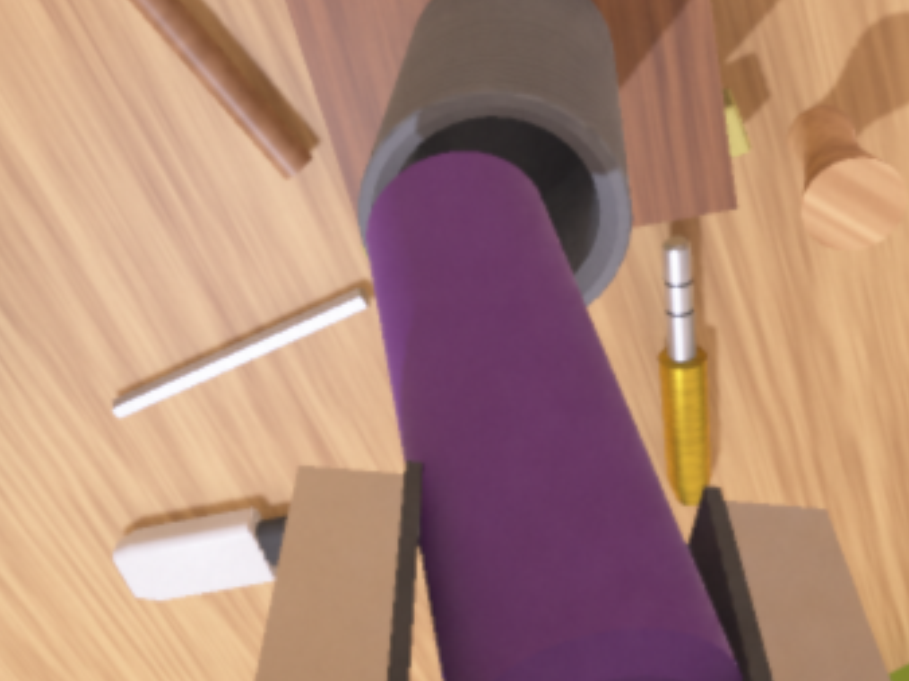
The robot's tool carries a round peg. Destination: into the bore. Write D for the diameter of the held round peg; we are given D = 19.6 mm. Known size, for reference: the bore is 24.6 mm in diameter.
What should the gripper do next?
Tilt the round peg's rear end 14° left and 3° closer to the camera, pivoting on its tip. Move the round peg 4.5 mm right and 3.1 mm farther from the camera. Then slide it straight in.
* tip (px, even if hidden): [453, 222]
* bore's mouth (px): [493, 223]
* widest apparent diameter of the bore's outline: 212 px
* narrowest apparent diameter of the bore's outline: 189 px
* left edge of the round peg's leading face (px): [383, 221]
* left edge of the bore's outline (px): [388, 208]
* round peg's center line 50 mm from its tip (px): [556, 574]
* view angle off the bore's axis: 27°
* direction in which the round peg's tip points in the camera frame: [-0.17, -0.59, 0.79]
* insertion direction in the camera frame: [0.06, -0.53, 0.85]
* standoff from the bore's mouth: 7.3 mm
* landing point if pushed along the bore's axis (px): [458, 193]
